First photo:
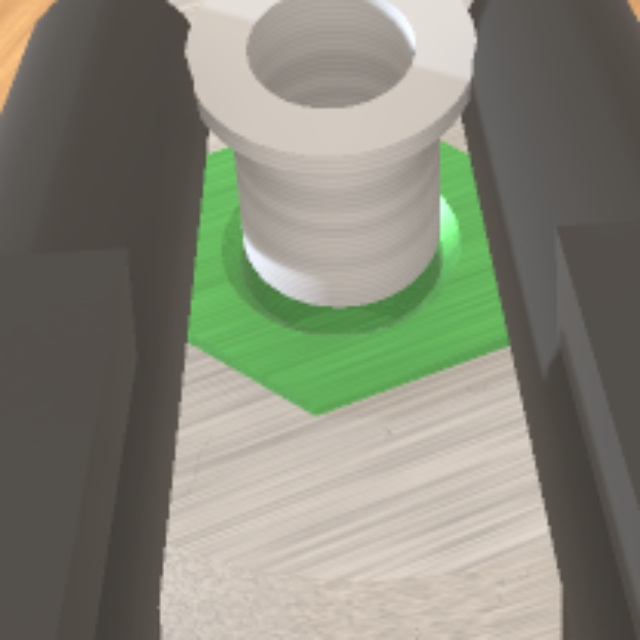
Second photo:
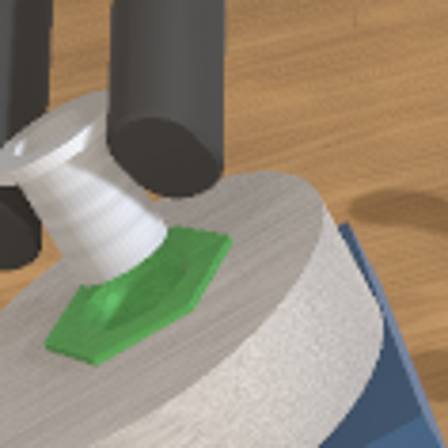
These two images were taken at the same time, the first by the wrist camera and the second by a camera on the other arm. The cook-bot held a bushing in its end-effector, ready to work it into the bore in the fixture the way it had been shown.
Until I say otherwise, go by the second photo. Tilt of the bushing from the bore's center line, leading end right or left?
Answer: left

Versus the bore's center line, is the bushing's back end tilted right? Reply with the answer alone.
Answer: yes

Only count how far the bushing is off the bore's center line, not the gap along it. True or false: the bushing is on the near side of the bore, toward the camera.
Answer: False

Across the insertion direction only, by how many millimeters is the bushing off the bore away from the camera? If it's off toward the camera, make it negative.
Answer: +2 mm

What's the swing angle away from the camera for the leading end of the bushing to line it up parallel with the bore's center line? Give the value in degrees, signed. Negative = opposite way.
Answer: 3

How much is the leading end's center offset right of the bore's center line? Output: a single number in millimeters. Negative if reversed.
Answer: 1

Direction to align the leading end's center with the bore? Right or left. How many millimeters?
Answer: left, 1 mm
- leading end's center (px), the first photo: (341,228)
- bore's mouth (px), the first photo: (340,243)
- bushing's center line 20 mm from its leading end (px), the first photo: (331,50)
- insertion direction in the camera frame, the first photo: [0.04, 0.73, 0.68]
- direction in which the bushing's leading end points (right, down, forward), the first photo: [0.04, 0.69, 0.73]
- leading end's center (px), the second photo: (122,254)
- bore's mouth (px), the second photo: (134,290)
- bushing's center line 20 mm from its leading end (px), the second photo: (51,134)
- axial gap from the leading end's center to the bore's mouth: 5 mm
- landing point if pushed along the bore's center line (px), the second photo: (138,280)
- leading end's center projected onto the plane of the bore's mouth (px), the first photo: (343,267)

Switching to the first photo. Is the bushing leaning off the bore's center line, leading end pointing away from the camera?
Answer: yes

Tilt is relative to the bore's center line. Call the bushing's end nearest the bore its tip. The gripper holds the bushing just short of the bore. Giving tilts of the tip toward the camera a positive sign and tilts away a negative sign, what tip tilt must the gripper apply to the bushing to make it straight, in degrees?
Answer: +4°
